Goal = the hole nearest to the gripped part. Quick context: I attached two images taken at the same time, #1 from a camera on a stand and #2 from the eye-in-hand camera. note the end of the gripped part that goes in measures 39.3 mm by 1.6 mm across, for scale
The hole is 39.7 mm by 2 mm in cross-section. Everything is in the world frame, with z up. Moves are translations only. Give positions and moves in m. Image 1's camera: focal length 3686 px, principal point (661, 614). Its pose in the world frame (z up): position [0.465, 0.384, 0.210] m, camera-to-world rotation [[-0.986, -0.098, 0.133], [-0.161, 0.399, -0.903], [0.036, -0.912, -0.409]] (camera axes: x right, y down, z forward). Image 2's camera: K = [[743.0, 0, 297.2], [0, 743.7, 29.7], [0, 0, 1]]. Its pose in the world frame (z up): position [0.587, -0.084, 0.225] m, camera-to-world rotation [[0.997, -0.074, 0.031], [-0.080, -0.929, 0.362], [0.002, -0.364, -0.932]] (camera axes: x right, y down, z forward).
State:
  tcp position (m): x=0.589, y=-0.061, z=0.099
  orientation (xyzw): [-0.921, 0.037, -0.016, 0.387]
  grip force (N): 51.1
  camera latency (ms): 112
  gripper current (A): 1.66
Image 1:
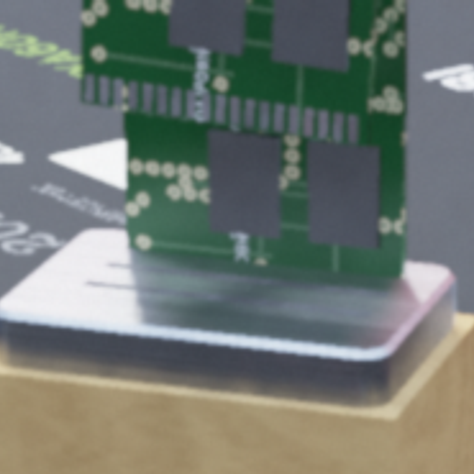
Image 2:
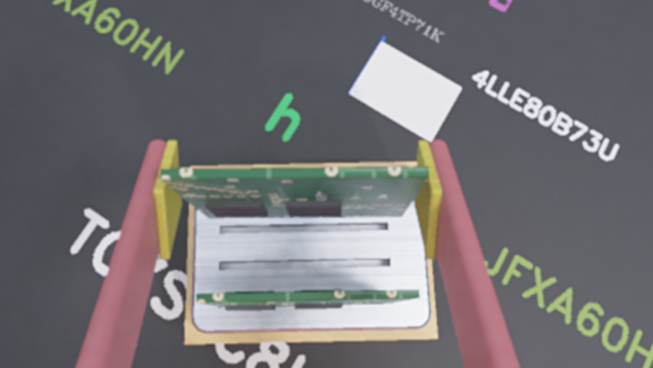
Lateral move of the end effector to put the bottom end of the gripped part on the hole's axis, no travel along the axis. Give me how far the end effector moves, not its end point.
x=0.000, y=0.000, z=0.000
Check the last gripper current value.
1.66 A
